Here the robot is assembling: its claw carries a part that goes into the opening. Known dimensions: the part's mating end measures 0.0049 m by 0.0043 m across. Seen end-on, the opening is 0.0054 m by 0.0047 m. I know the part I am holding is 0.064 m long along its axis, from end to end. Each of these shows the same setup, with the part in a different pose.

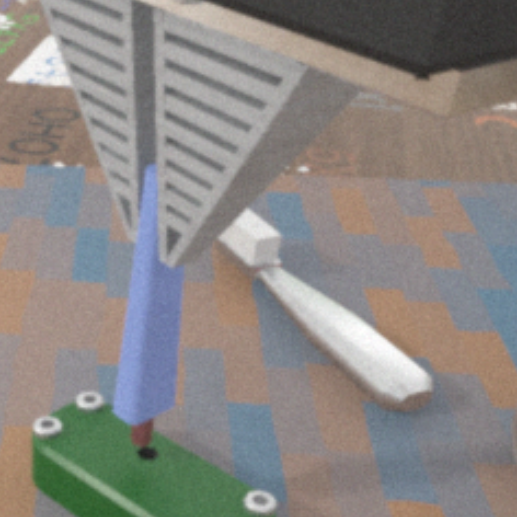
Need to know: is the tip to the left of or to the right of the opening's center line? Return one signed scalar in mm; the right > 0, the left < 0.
-1.8
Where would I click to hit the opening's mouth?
(147, 453)
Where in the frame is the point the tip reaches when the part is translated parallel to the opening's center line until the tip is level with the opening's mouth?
(139, 457)

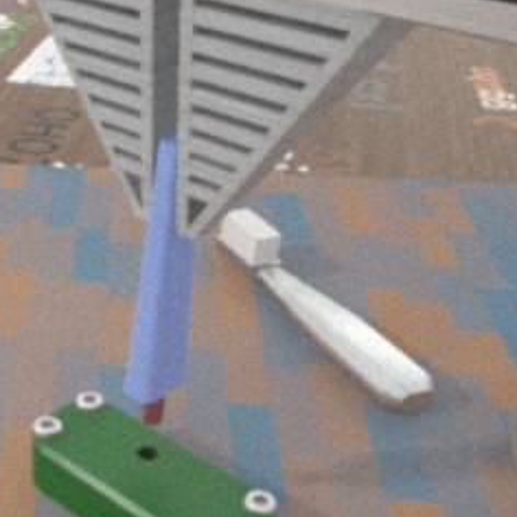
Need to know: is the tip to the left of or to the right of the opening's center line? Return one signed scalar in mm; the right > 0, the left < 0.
0.0
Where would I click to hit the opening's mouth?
(147, 453)
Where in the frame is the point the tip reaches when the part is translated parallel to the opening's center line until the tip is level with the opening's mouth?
(147, 453)

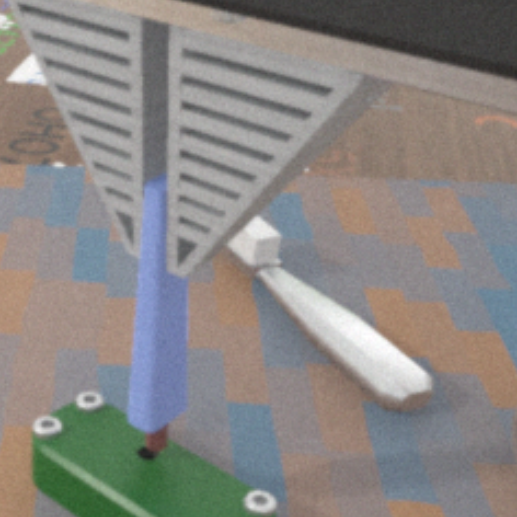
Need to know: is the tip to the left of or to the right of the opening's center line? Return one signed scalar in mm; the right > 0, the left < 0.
1.8
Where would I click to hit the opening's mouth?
(147, 453)
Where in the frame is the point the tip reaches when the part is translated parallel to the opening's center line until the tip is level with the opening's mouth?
(155, 454)

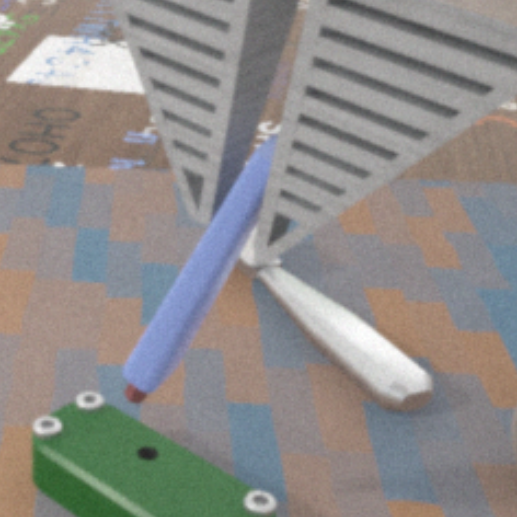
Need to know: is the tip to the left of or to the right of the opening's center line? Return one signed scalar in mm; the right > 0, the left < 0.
-4.2
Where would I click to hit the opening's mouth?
(147, 453)
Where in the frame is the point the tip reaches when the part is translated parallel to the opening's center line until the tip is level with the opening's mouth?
(127, 466)

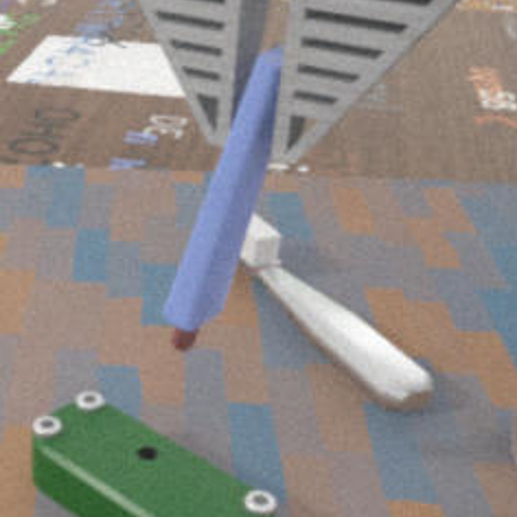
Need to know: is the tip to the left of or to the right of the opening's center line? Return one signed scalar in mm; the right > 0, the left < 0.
4.6
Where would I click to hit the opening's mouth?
(147, 453)
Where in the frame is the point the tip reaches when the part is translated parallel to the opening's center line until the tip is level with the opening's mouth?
(169, 437)
